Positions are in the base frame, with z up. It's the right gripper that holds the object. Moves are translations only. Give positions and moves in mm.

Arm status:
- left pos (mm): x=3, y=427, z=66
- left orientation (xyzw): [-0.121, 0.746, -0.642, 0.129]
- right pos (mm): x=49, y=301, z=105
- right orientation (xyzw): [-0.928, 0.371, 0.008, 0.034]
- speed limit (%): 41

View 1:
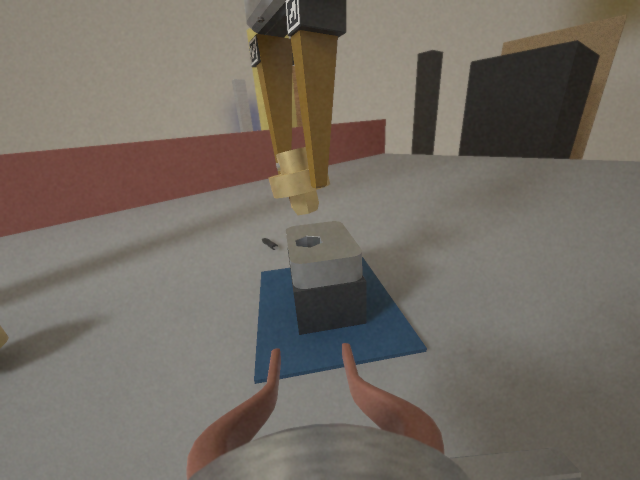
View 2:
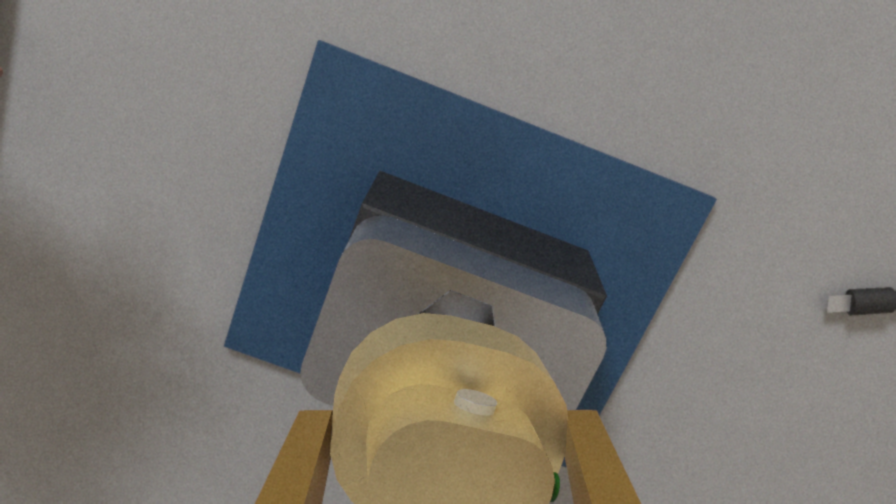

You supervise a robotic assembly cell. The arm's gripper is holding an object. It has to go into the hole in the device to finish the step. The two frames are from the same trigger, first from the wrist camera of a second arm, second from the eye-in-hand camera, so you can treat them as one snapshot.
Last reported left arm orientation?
[-0.121, 0.746, -0.642, 0.129]
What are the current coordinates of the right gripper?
x=49, y=301, z=105
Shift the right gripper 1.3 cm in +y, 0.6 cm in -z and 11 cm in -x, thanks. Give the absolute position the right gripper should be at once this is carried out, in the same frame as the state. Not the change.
x=-61, y=314, z=99
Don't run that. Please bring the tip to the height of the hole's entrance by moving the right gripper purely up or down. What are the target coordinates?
x=49, y=301, z=76
